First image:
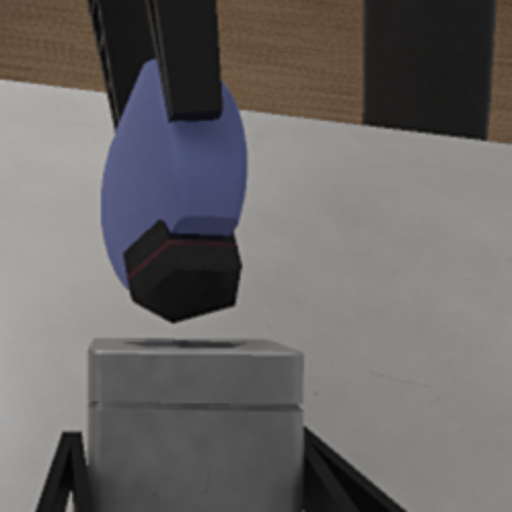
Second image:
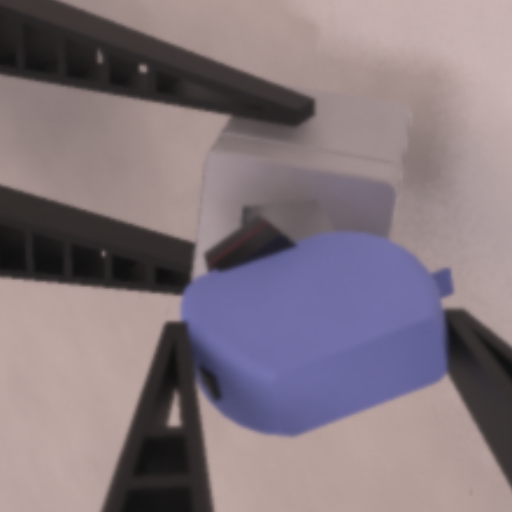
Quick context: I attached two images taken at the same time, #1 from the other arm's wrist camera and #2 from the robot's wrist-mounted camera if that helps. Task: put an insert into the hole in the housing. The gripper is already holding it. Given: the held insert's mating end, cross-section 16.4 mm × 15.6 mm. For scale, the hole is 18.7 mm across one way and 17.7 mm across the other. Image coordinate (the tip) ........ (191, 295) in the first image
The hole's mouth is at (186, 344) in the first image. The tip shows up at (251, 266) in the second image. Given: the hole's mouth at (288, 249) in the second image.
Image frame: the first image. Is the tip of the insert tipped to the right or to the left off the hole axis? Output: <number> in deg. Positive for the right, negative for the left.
10
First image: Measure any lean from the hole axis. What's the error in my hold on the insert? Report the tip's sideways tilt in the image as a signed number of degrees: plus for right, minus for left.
10°
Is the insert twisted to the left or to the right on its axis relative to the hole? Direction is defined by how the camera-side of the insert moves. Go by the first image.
right
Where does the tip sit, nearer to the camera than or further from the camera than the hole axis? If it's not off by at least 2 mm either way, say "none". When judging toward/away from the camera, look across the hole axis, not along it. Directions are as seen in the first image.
nearer
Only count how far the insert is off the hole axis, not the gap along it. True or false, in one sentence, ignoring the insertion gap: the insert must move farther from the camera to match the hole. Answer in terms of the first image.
True, it must move farther from the camera.
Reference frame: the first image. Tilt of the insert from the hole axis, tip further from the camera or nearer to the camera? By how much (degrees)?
nearer, 31 deg
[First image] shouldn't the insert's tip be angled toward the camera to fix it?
no
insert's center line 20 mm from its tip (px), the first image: (167, 185)
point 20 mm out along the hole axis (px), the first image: (186, 209)
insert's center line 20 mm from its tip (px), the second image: (306, 322)
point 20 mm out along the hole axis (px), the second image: (266, 313)
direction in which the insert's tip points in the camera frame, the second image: [-0.25, -0.28, 0.93]
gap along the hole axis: 7.2 mm
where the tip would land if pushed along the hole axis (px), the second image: (260, 245)
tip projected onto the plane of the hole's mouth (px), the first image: (191, 346)
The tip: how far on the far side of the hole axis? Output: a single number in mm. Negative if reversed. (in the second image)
1.2
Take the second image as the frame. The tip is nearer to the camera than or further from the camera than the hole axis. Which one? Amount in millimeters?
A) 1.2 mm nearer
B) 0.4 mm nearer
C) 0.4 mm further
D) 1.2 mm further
D
